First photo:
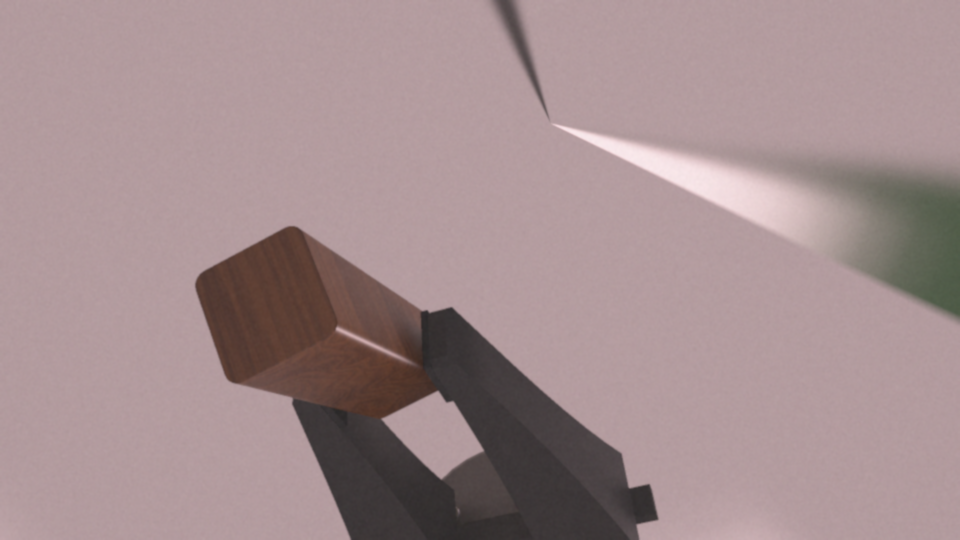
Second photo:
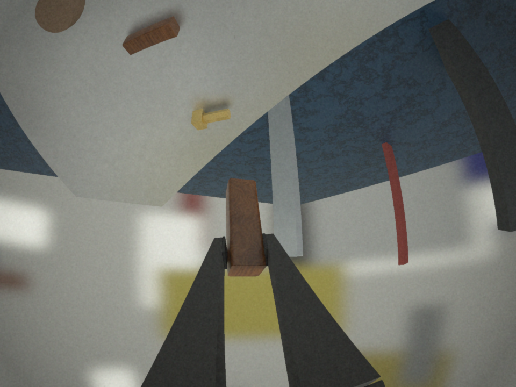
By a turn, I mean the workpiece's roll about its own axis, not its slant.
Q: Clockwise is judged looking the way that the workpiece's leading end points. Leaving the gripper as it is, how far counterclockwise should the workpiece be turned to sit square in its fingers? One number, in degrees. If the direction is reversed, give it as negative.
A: +13

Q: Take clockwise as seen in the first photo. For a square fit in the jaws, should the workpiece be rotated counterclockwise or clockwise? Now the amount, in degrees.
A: Clockwise, 13°

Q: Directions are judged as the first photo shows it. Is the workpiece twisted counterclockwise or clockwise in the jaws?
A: Counterclockwise

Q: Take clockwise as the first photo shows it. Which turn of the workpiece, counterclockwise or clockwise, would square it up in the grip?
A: Clockwise
